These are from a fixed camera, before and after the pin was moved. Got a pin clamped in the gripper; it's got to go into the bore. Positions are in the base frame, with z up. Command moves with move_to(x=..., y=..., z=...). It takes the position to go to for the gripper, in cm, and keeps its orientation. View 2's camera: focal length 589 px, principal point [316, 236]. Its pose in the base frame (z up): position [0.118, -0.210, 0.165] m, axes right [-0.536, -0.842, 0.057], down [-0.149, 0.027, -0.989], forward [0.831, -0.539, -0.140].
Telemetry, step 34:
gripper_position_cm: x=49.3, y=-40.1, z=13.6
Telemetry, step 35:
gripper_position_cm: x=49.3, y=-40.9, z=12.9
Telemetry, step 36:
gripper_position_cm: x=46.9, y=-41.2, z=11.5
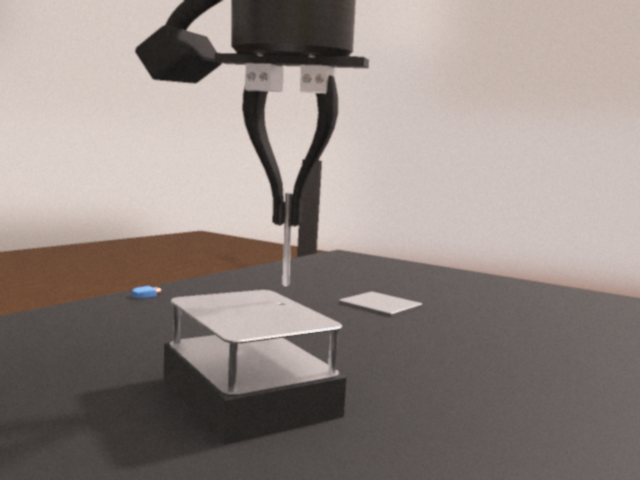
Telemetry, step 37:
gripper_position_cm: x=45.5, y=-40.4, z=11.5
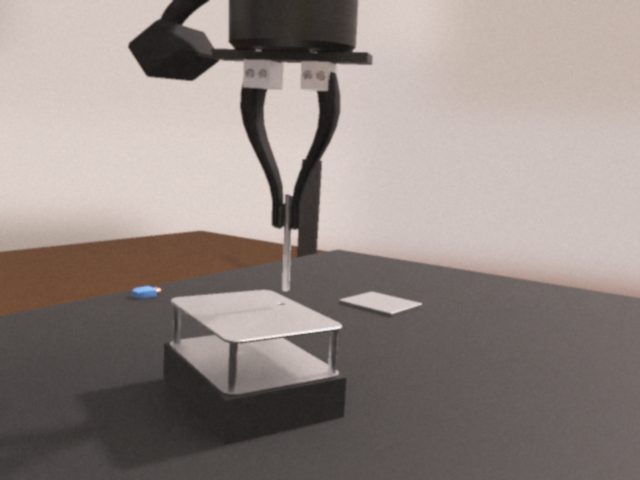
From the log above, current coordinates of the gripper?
x=45.5, y=-40.4, z=11.5

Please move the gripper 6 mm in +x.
move_to(x=46.1, y=-40.4, z=11.5)
